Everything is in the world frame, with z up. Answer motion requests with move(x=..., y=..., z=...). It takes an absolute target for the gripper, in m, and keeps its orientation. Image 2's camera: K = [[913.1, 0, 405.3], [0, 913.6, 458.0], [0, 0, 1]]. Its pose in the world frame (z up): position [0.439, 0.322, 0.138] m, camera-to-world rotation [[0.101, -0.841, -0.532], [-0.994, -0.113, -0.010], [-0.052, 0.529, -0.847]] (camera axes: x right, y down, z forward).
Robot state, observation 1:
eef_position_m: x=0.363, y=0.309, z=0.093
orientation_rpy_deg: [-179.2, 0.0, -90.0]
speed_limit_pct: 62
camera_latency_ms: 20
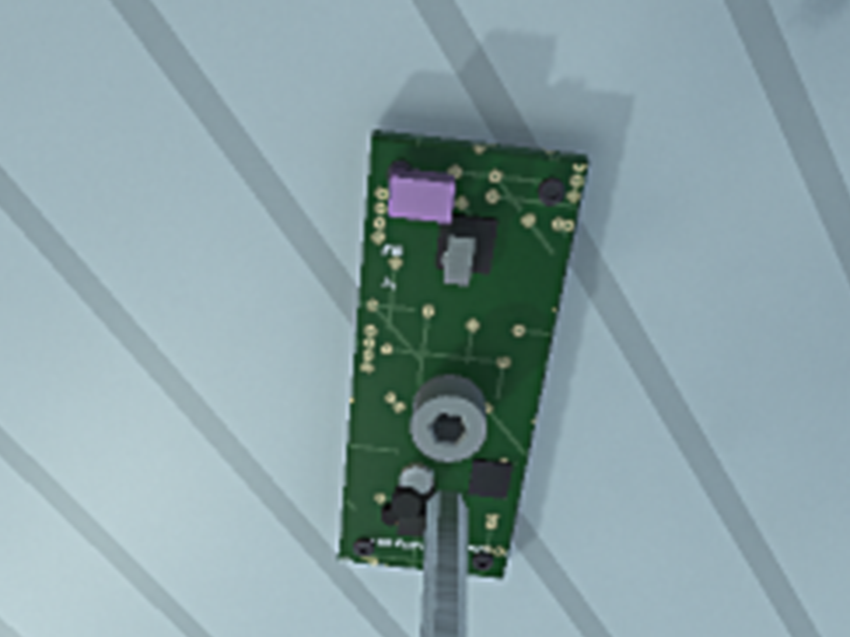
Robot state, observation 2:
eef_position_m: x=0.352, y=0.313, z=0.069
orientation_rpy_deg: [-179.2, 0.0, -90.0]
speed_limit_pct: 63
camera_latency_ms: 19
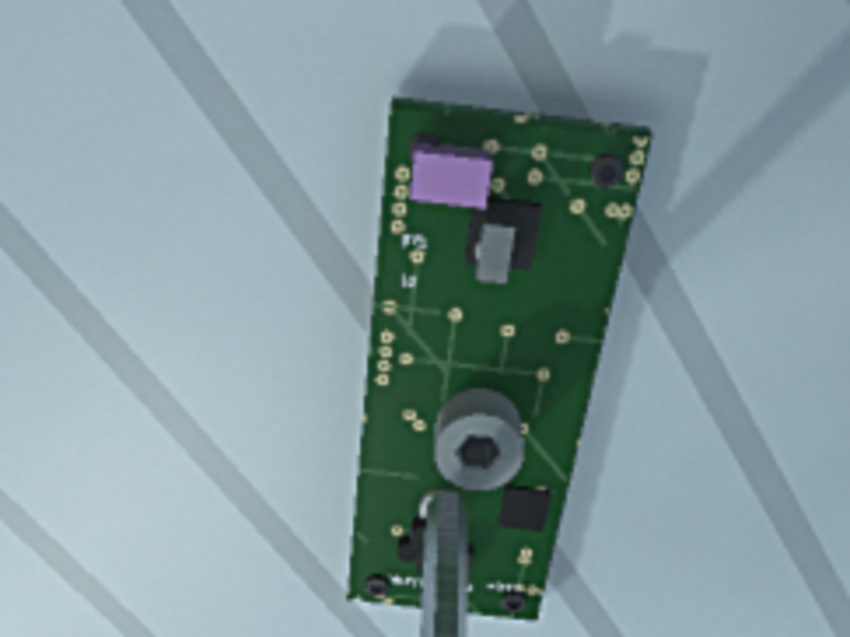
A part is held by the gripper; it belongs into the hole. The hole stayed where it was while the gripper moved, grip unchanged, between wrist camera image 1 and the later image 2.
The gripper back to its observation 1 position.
move(x=0.363, y=0.309, z=0.093)
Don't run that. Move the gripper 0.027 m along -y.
move(x=0.352, y=0.286, z=0.069)
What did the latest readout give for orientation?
[-179.2, 0.0, -90.0]
